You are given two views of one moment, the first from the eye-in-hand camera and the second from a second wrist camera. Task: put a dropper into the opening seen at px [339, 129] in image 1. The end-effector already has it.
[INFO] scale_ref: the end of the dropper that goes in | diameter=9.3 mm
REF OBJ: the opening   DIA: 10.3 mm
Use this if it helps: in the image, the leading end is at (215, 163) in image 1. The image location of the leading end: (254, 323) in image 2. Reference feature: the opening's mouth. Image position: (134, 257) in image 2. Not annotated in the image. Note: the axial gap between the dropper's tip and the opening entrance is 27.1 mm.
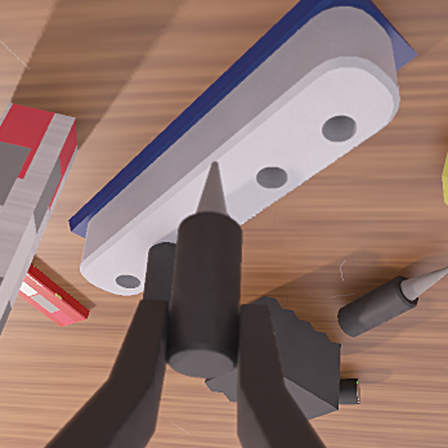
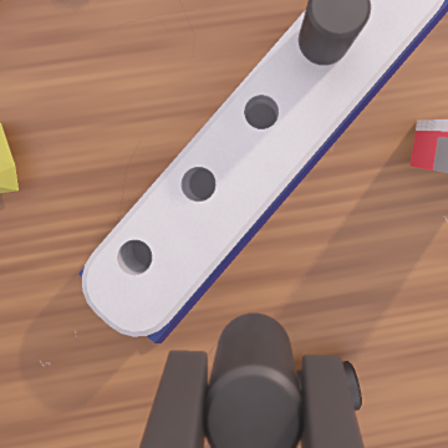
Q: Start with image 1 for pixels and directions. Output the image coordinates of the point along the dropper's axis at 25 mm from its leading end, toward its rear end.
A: (209, 242)
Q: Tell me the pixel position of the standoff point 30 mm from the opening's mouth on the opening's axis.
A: (345, 208)
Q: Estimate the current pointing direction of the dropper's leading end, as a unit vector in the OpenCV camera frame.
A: [0.03, -0.86, 0.50]
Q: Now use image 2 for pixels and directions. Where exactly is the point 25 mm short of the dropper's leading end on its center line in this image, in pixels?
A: (254, 355)
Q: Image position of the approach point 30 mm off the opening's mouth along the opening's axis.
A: (108, 273)
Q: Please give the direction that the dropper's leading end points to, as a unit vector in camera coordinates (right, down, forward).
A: [0.02, 0.07, 1.00]
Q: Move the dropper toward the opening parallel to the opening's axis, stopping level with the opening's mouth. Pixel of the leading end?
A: (255, 300)
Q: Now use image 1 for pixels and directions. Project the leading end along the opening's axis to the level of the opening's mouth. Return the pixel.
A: (219, 90)
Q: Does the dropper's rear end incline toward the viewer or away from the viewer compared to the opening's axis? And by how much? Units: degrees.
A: 0°
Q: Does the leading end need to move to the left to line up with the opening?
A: no
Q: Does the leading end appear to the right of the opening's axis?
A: no
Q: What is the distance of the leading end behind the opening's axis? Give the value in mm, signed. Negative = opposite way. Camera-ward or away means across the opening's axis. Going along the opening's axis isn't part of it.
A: -15.0
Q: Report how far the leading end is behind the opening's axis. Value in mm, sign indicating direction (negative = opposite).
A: -15.0
